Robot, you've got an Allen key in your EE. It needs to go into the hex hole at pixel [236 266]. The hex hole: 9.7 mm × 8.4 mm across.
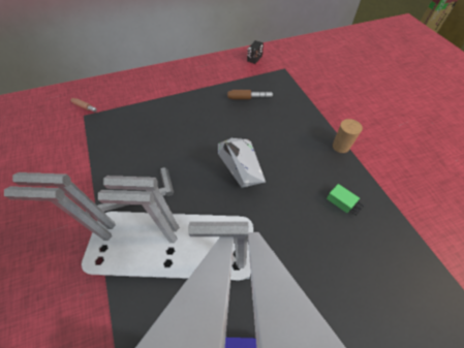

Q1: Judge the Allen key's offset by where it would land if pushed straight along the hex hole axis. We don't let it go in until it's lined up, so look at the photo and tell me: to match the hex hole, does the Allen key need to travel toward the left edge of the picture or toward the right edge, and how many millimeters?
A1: Toward the left edge, 4 mm
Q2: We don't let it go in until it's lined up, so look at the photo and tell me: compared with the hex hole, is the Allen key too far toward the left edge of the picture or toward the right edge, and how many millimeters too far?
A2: Toward the right edge, 4 mm
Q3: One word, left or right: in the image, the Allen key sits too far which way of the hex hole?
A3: right
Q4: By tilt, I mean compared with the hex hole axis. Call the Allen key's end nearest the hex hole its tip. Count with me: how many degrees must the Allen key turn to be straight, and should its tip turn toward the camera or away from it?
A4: 2 degrees, toward the camera.
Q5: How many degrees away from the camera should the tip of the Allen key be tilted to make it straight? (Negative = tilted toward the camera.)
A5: -2°
